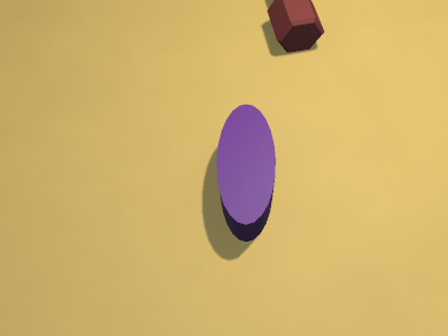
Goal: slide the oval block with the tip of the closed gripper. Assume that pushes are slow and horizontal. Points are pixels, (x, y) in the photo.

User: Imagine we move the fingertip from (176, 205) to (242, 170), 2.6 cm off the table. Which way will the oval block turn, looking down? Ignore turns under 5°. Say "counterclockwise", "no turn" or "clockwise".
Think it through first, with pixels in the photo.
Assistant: In the photo, it goes mostly right.
The center of mass is at (246, 171).
The push's line passes through the center of mass.
Pushing right, through the center of mass, slides it with almost no turn.
Answer: no turn
